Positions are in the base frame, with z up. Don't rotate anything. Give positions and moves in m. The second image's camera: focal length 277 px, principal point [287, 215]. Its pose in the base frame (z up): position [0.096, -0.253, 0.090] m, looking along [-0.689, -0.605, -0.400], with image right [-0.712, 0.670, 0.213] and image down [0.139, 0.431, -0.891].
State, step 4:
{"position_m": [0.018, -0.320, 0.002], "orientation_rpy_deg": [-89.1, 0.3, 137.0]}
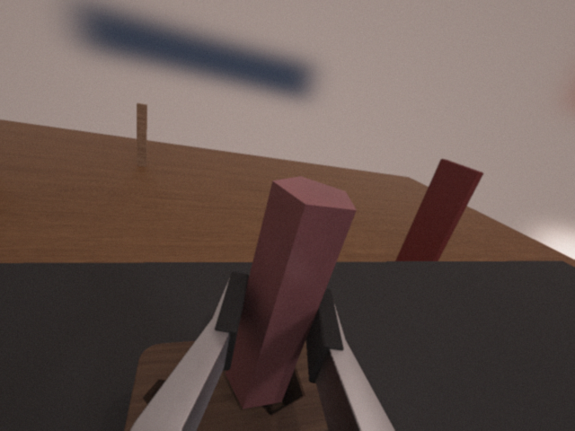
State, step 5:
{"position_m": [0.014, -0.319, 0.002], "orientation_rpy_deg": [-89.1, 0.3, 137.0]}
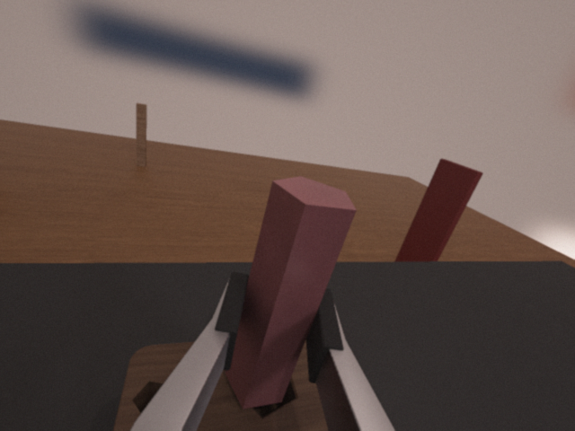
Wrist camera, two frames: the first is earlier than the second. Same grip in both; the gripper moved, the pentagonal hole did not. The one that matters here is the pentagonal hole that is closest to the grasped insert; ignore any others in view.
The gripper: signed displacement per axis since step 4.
[-0.004, 0.001, 0.000]
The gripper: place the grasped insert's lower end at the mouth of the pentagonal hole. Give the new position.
[0.009, -0.316, -0.002]
